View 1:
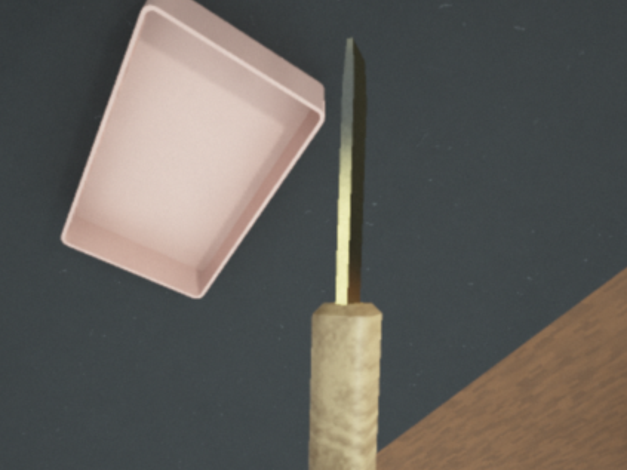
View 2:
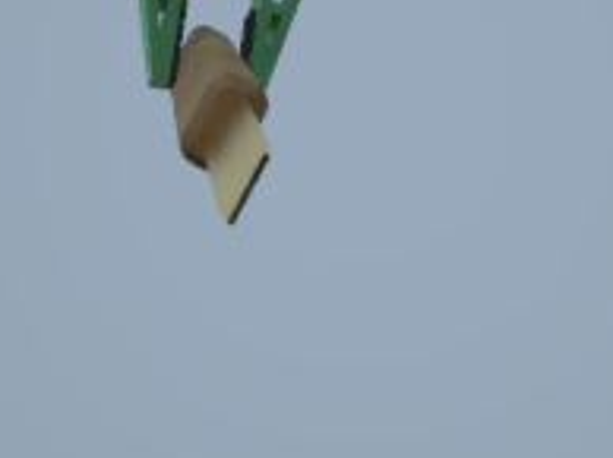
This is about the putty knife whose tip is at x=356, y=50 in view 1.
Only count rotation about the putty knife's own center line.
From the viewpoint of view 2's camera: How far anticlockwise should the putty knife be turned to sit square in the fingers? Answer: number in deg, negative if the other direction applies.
+17
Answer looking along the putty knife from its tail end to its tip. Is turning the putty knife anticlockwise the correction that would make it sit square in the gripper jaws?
no
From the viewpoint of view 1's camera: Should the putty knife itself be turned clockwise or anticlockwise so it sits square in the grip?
clockwise
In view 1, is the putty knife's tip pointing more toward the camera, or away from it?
away
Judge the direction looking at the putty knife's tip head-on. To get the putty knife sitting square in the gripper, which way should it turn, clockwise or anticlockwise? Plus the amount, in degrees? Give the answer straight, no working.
17° anticlockwise
